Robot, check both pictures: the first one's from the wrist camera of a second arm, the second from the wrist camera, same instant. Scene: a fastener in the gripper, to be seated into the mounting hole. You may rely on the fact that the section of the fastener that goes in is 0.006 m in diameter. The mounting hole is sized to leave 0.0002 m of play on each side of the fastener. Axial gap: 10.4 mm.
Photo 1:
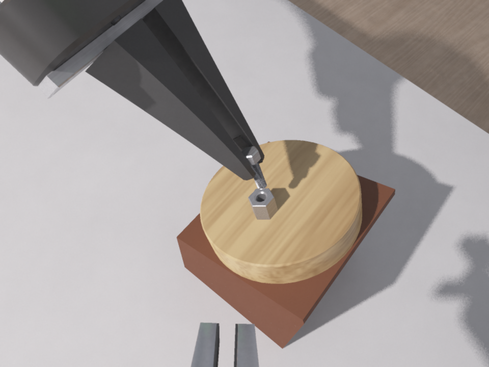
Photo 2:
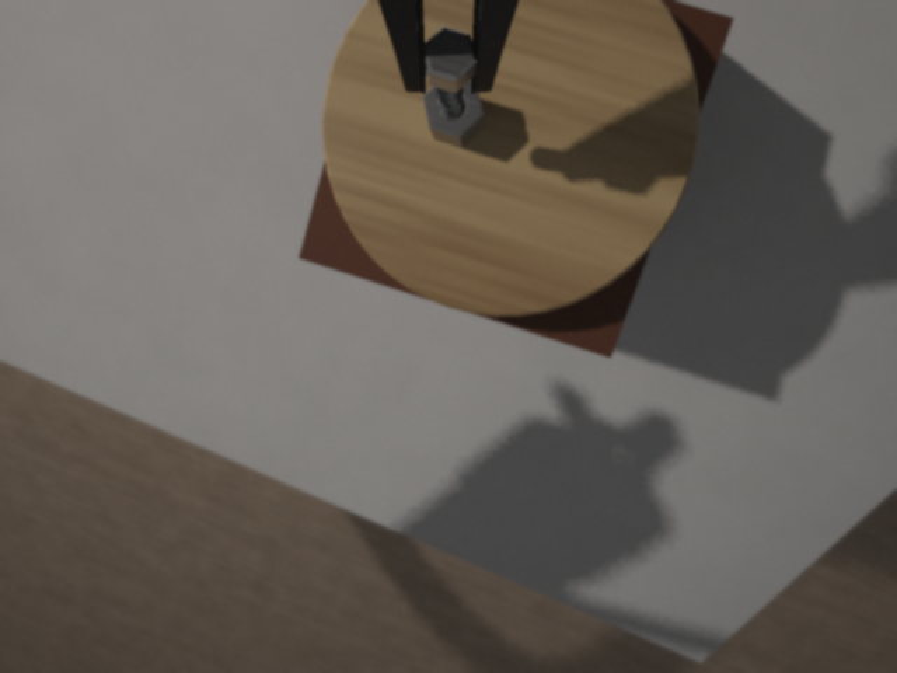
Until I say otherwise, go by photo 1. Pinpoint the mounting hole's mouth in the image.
(260, 196)

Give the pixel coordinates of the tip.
(262, 186)

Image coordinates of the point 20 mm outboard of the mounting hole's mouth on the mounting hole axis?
(253, 174)

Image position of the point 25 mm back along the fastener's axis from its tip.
(249, 153)

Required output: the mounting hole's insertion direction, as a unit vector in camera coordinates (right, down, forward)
[0.24, 0.66, 0.72]

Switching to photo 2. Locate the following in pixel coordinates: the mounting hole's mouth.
(452, 105)

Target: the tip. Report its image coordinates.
(449, 107)

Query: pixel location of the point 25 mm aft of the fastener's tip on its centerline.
(449, 55)

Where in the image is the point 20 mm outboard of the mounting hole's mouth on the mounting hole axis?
(446, 79)

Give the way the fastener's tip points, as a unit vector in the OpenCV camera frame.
[0.00, -0.01, 1.00]

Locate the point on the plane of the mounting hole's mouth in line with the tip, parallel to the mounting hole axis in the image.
(452, 118)

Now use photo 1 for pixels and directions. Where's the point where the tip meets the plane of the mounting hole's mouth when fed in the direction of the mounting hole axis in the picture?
(265, 197)

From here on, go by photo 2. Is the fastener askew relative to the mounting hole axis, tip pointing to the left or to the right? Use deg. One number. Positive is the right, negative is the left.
-6

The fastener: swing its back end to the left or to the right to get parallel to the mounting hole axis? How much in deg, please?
Left, 6 degrees

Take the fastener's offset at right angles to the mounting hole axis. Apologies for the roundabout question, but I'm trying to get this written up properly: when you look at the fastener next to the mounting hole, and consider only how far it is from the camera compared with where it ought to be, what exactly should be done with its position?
Move it farther from the camera

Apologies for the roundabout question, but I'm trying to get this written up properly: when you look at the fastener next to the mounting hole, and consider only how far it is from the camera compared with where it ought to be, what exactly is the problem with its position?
It's too close to the camera

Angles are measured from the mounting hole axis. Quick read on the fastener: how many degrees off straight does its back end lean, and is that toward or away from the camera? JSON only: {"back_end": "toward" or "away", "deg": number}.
{"back_end": "away", "deg": 5}

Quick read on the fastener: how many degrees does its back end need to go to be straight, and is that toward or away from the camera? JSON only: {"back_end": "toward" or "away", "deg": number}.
{"back_end": "toward", "deg": 5}

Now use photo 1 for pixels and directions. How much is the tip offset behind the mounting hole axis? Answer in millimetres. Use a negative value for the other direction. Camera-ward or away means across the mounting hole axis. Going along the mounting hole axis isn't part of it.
-2

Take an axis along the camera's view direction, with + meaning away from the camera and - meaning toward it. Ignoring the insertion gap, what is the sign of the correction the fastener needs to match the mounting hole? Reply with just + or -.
+
